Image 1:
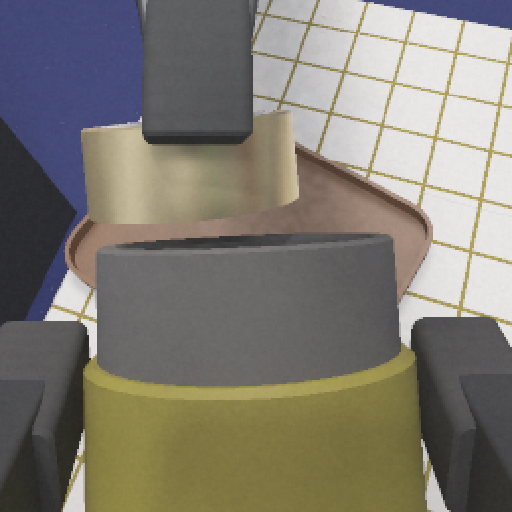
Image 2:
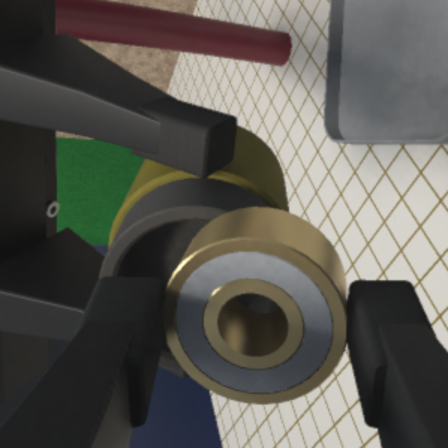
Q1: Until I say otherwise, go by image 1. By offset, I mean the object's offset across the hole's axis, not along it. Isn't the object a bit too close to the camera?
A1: No

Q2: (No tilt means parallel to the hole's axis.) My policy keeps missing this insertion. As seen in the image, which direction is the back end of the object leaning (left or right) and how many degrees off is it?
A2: Left, 3 degrees

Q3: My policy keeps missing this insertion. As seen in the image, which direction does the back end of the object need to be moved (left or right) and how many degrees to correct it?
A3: Right, 3 degrees

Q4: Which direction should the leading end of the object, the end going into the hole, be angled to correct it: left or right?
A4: left

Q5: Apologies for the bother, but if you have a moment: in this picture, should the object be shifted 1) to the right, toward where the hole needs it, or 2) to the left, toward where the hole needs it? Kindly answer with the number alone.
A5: 1

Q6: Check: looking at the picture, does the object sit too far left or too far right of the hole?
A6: Too far left

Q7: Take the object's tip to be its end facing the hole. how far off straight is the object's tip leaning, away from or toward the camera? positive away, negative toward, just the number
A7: +9°

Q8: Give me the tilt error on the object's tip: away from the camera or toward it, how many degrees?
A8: Away from the camera, 9°
